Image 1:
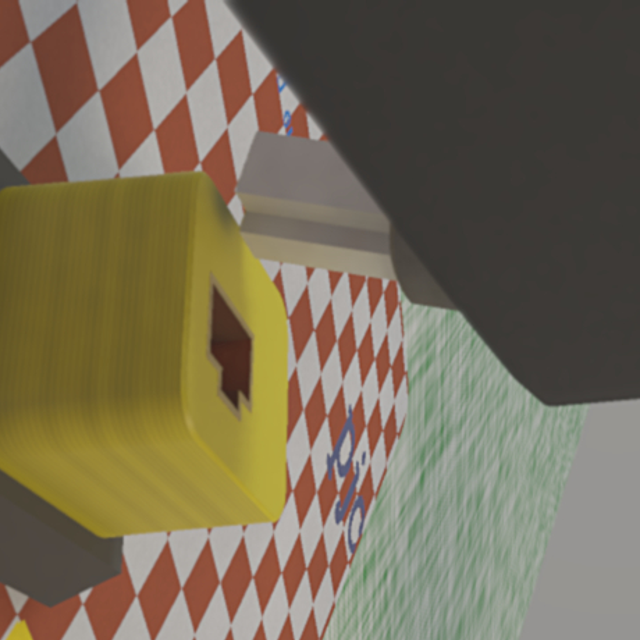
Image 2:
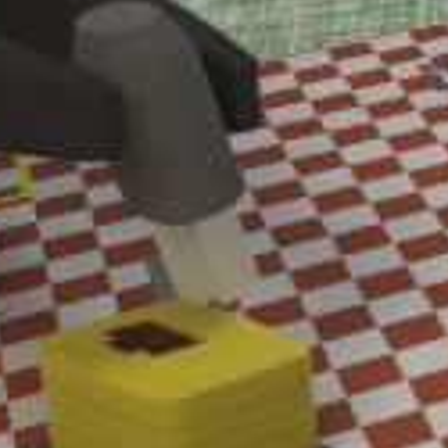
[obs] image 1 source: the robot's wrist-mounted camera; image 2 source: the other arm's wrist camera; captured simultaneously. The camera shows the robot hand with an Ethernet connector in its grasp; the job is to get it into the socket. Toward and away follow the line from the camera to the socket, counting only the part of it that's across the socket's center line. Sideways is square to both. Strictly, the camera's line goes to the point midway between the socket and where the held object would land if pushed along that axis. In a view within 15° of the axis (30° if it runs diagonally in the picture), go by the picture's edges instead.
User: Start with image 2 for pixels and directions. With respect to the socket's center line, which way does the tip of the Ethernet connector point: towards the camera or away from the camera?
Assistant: Away
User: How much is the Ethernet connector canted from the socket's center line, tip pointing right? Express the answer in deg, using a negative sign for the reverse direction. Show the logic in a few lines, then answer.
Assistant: Tip at [220, 284]
30 mm back along its center line: [151, 105]
If it were straight, that would be at [202, 88]
The difference has a component of 52.3 px left
At about 7.71 px/mm, that's 52.3 / 7.71 = 6.8 mm
Its tail end leans asin(6.8 / 30) = 13° that way, so its tip points right
=> 13
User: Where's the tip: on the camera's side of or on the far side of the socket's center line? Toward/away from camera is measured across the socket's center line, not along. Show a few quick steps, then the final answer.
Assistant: Image 2: tip at [220, 284], socket at [152, 337]
Image 1: tip at [262, 194], socket at [231, 345]
Let g be the gap along the axis, d the offset away from image 2's camera, and s the offset to the right in image 2
s ≈ 9.7 mm
In image 2 it looks 7.0 mm out along the axis: 0.93 g + 0.37 d - 0.01 s = 7.0
In image 1 it looks -13.9 mm across the axis (down is positive): -0.86 d - 0.51 s = -13.9
Solving: g = 3.5 mm, d = 10.4 mm
=> Far side
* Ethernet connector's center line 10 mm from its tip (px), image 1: [363, 210]
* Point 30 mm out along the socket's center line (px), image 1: [554, 316]
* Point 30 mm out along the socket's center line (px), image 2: [130, 134]
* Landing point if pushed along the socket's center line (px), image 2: [221, 306]
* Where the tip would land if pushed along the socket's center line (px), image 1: [225, 197]
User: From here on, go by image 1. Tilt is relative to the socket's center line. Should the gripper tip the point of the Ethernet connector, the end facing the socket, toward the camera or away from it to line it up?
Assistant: Toward the camera
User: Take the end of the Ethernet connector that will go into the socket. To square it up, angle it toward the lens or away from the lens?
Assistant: Toward the lens
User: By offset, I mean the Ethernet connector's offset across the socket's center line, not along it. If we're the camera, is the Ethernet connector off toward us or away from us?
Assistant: away from us
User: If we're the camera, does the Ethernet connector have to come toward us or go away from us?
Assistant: toward us
